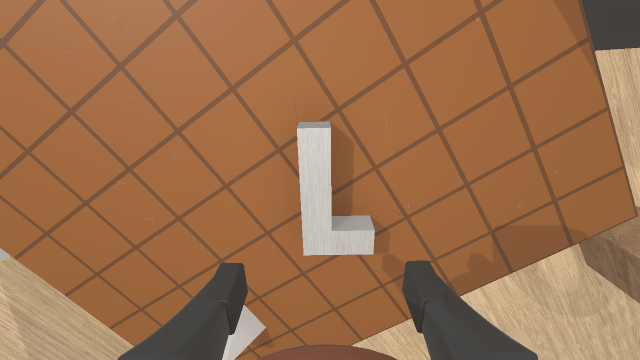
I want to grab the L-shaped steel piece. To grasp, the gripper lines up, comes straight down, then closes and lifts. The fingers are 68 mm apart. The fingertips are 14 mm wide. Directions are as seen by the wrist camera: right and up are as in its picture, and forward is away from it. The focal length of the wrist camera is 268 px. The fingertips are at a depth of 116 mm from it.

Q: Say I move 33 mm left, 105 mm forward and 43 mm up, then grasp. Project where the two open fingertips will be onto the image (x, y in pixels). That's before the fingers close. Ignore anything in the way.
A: (240, 180) and (323, 178)

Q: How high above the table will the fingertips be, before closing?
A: 10 mm

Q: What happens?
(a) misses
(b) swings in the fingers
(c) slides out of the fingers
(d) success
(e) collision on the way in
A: e

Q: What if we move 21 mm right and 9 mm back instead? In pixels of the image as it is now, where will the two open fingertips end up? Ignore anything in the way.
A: (292, 286) and (463, 284)

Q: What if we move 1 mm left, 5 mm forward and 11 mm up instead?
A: (247, 249) and (397, 248)

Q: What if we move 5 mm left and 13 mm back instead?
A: (225, 290) and (401, 288)

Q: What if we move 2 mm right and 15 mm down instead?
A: (251, 313) and (408, 312)
